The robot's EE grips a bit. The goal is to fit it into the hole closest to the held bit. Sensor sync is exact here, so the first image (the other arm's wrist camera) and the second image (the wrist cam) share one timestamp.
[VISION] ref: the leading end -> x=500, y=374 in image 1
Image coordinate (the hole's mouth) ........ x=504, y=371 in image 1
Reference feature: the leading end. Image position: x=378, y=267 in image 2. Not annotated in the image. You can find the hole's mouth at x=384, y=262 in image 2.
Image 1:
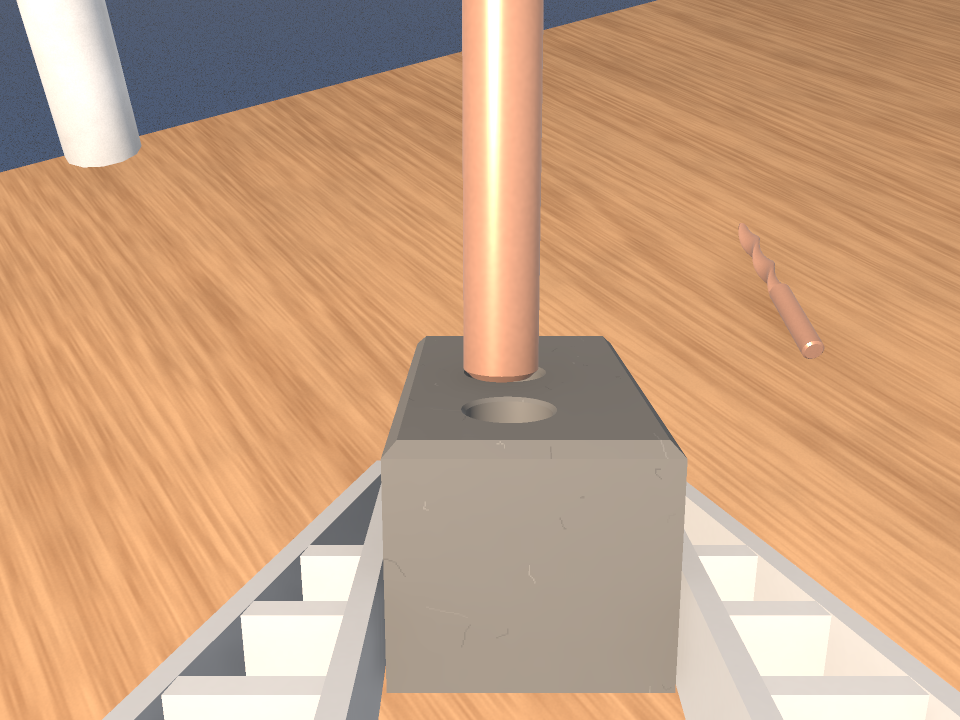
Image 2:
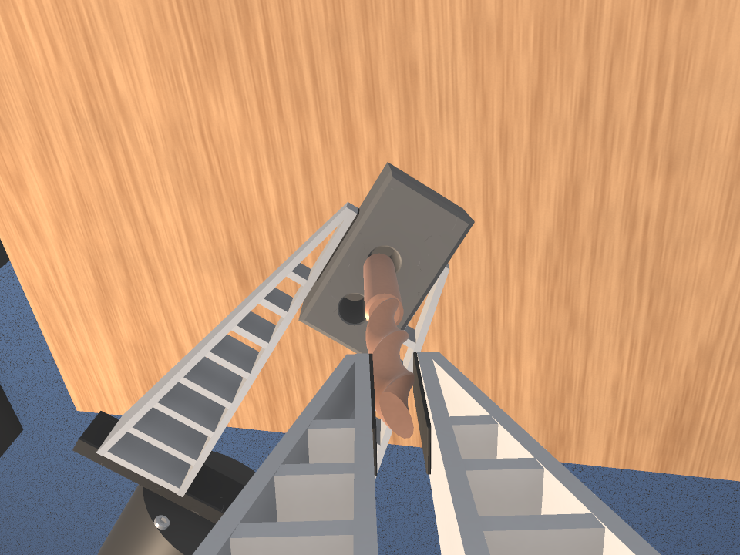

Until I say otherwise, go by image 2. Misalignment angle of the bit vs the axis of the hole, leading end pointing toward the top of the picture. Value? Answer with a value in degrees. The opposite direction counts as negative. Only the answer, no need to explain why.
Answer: 0

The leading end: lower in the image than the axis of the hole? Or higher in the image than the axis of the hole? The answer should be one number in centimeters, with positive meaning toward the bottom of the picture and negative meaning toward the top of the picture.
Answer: 0.2

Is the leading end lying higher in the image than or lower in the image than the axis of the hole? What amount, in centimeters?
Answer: Lower, 0.2 cm

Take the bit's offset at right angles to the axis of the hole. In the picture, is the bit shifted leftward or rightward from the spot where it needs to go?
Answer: It's shifted leftward.

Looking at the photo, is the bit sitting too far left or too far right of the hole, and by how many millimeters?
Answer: Too far left, 2 mm
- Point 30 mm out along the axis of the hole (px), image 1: x=506, y=116
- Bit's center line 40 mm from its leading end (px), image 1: x=502, y=20
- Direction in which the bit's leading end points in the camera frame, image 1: [0.00, 0.97, 0.22]
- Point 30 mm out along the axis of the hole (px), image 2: x=388, y=290
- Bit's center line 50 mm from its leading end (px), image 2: x=385, y=322
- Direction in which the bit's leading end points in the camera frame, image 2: [-0.02, -0.25, 0.97]
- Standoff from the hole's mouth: 0.0 cm
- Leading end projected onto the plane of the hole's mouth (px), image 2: x=378, y=267
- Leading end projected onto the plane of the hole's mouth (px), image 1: x=500, y=376

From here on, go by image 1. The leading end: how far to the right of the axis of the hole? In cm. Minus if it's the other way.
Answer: 0.0
